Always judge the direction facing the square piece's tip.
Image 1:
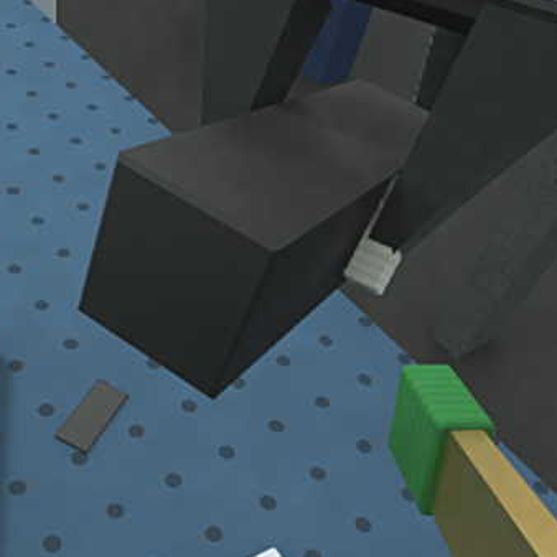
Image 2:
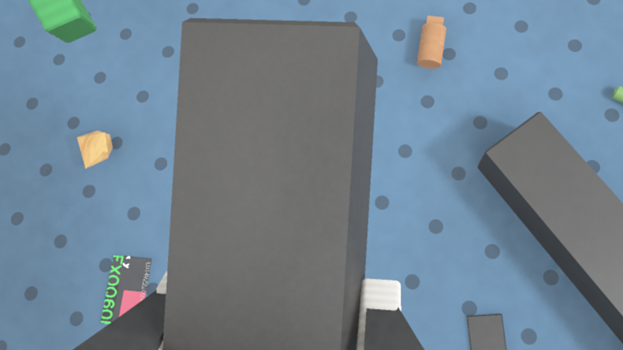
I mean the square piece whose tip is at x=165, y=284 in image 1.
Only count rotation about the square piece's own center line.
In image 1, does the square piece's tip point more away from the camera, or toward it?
Toward
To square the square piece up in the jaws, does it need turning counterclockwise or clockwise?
Counterclockwise
